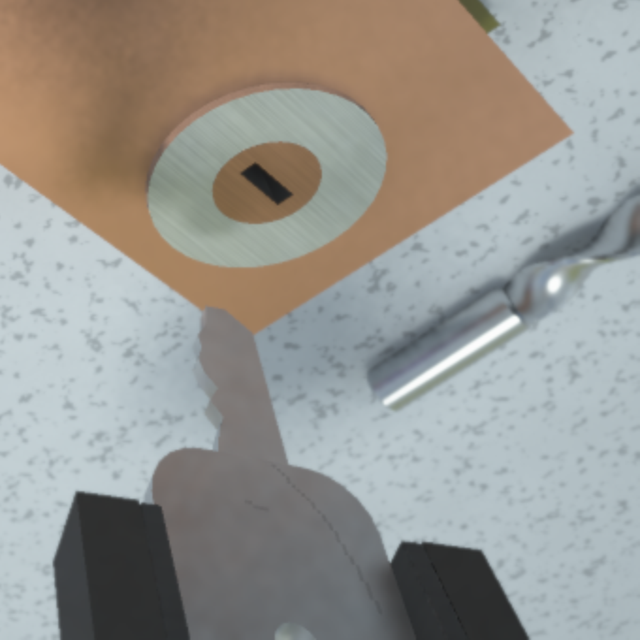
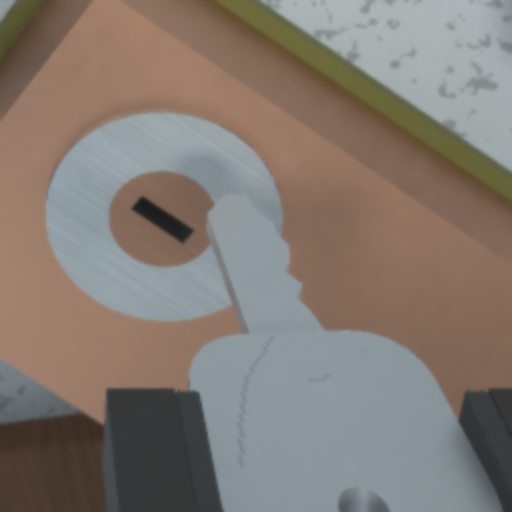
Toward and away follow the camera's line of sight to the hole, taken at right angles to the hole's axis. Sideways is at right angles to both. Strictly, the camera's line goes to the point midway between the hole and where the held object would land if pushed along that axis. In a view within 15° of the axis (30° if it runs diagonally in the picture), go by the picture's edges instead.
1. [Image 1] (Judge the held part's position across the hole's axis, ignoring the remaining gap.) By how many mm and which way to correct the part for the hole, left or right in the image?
12.1 mm right
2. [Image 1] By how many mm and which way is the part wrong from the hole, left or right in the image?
12.1 mm left
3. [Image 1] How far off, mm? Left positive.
12.1 mm
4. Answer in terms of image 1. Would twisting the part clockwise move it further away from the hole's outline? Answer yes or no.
No
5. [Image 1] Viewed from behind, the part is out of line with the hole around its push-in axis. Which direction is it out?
Counterclockwise
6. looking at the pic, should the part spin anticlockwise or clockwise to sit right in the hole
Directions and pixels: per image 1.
clockwise
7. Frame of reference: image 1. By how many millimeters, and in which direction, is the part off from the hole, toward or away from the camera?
4.9 mm away from the camera
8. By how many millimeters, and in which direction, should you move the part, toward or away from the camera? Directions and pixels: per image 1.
4.9 mm toward the camera
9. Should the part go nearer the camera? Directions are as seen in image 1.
Yes
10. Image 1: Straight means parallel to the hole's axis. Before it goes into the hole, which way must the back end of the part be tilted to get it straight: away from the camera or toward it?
The back end must be tilted 8° away from the camera.
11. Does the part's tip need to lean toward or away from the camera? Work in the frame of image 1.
It needs to lean toward the camera.
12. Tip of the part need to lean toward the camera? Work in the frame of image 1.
Yes
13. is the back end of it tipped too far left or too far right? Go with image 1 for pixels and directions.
left
